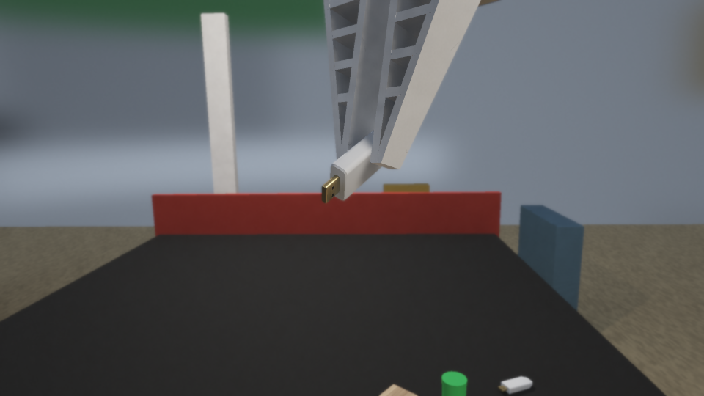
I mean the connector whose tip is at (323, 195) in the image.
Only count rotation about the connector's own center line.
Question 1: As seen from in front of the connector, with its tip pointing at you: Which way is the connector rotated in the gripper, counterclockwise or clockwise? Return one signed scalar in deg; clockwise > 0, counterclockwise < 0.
31.3

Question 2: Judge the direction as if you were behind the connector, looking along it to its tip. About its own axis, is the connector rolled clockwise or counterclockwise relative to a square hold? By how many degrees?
counterclockwise, 31.3°
